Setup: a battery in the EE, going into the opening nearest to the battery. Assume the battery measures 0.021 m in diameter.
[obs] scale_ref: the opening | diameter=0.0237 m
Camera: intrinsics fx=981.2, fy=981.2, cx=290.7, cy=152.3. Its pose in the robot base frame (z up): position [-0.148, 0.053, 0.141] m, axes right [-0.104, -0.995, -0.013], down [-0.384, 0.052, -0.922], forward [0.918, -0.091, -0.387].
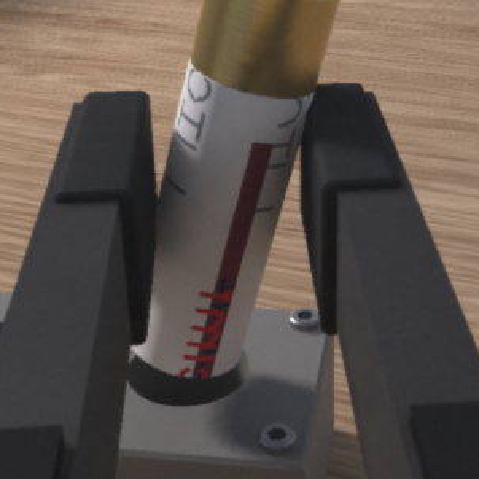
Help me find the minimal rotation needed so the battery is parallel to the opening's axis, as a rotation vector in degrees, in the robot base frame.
[-15, 1, 0]
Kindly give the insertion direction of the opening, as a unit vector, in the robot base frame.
[0.00, 0.00, -1.00]
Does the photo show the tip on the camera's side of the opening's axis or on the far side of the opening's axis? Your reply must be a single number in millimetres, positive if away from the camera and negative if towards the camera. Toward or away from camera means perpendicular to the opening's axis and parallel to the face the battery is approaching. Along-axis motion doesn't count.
-6.0
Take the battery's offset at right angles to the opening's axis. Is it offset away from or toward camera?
Toward
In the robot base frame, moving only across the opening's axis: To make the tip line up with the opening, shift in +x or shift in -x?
+x
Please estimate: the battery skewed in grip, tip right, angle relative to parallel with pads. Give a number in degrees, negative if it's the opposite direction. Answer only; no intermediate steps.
-15
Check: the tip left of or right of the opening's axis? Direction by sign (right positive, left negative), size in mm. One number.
-0.6
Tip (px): (184, 343)
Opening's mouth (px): (188, 368)
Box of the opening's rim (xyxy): [127, 333, 250, 406]
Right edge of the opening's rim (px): (250, 362)
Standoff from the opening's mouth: 9.6 mm
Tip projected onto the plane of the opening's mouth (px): (187, 387)
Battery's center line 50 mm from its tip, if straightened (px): (167, 84)
